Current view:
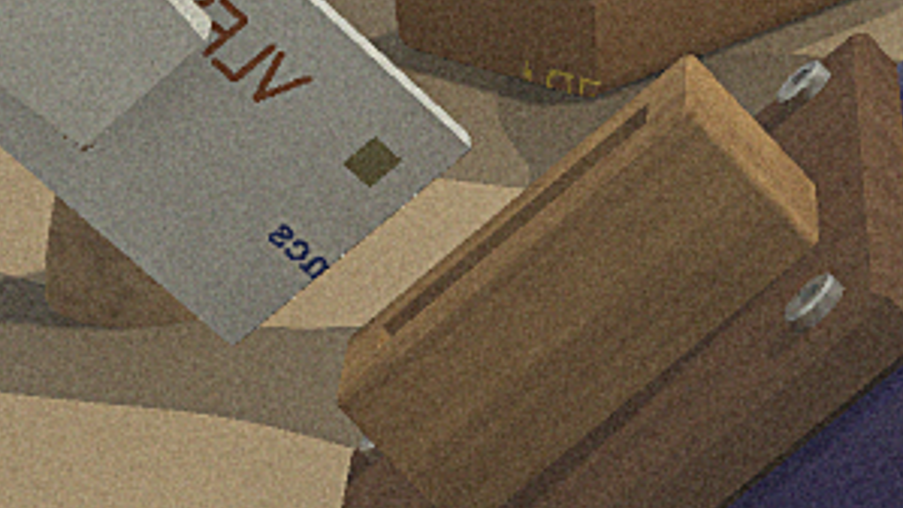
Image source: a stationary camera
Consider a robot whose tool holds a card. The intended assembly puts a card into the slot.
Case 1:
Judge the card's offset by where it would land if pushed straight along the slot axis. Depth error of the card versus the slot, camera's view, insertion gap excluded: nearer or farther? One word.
farther

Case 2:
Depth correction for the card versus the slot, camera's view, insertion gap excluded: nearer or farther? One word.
nearer

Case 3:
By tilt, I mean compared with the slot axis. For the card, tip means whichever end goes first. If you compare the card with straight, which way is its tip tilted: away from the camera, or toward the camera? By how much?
Away from the camera, 13 degrees

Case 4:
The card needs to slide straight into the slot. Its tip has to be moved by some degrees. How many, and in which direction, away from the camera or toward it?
13 degrees, toward the camera.

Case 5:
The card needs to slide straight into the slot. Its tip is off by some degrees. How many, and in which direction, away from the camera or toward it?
13 degrees, away from the camera.

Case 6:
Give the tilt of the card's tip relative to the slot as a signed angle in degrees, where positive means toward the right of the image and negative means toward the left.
+4°

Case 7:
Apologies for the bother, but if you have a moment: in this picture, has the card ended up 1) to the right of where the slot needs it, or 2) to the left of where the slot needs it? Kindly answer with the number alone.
2
